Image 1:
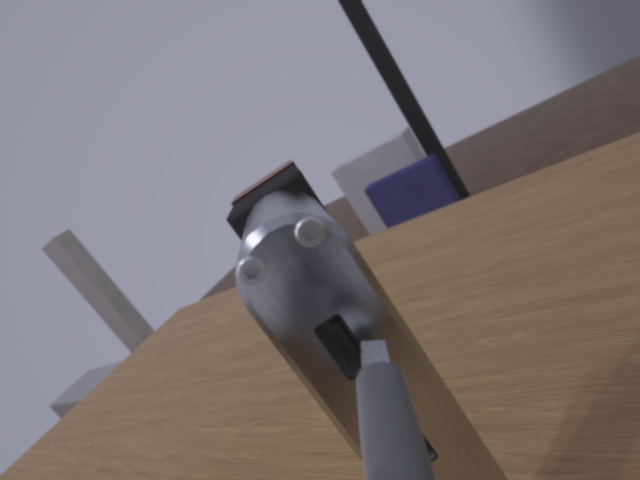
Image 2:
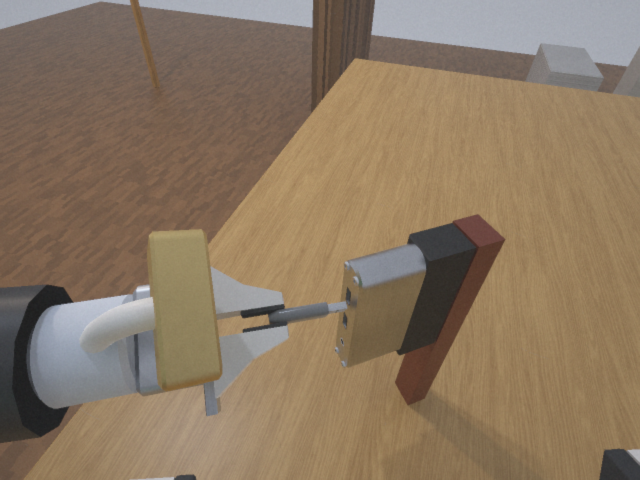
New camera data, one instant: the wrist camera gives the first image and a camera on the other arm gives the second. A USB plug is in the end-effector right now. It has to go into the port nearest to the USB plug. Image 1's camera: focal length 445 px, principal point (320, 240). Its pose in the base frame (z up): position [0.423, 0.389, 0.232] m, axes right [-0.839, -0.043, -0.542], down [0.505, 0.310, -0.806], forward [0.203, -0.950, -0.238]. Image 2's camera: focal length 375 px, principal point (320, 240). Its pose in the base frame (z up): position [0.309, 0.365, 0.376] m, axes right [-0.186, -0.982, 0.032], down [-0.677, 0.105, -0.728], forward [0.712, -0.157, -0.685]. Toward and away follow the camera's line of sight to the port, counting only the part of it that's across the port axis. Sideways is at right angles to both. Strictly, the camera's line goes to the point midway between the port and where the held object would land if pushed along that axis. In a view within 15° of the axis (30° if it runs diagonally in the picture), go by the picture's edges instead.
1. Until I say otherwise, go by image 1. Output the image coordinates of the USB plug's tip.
(374, 368)

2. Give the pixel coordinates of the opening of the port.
(344, 347)

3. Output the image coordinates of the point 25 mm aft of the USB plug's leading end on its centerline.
(394, 476)

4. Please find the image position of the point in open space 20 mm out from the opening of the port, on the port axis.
(367, 408)

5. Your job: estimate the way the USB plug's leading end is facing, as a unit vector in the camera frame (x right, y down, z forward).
[0.01, -0.29, 0.96]

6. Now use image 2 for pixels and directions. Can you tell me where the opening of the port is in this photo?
(348, 296)

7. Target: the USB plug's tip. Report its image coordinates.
(344, 306)

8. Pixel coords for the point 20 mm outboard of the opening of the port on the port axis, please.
(318, 305)

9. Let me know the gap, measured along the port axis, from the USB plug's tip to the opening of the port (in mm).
3.1 mm

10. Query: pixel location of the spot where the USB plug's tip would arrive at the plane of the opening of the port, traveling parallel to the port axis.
(349, 304)

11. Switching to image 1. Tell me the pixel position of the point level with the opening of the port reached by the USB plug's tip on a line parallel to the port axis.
(370, 360)

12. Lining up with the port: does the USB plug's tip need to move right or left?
Left

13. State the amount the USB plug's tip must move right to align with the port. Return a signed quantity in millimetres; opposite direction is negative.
-3.5

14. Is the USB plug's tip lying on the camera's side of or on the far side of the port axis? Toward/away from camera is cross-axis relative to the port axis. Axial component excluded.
Far side

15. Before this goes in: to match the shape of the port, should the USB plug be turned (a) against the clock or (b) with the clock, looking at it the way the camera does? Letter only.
a

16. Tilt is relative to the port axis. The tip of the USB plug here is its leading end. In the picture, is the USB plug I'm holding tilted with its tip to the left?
No

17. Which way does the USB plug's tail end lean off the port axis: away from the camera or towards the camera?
Away

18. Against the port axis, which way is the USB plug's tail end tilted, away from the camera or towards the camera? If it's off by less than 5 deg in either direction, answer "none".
none

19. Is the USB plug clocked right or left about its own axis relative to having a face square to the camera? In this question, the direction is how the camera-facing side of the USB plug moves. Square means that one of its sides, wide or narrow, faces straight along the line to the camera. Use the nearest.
Right
